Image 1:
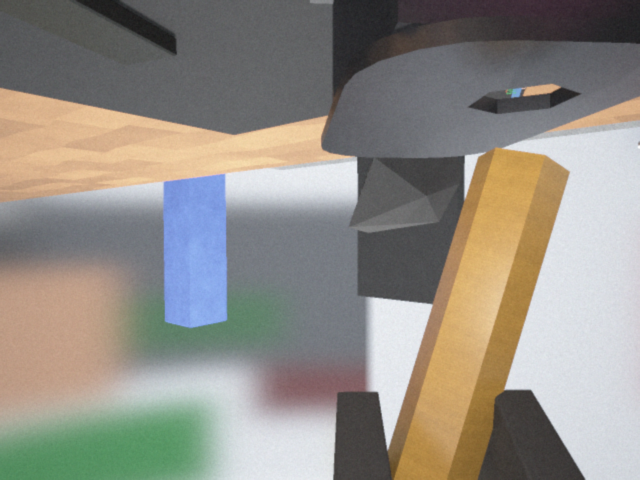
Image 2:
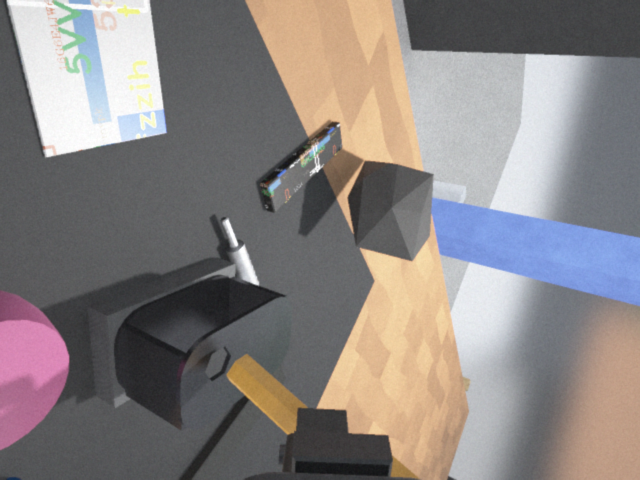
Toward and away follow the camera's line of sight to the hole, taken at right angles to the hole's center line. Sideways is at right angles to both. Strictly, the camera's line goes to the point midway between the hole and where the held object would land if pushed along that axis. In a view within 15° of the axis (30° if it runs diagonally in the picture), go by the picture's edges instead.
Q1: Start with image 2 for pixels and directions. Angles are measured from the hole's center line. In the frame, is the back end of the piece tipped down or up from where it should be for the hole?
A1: down
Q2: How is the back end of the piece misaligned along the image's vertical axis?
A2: Tilted down
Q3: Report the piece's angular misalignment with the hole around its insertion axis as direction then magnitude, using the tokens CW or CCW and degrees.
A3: CCW 2.5
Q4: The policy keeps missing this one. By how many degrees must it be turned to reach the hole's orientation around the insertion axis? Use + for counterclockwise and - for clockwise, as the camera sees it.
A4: -2.5°
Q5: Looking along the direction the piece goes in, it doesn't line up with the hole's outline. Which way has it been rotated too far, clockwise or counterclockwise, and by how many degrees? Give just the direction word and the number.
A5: counterclockwise 2.5
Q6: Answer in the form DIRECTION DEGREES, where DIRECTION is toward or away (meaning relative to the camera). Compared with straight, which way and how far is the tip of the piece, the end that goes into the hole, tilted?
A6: toward 11.2
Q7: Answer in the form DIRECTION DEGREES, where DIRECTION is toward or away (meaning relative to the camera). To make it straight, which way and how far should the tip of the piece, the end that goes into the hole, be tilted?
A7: away 11.2
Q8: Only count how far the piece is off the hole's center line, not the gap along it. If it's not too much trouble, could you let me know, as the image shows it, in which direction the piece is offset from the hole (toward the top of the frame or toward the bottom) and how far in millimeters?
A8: Toward the top of the frame, 2.0 mm
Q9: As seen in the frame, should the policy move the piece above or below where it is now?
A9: Below
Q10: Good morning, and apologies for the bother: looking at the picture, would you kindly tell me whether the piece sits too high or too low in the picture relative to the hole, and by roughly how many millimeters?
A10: Too high, by 2.0 mm
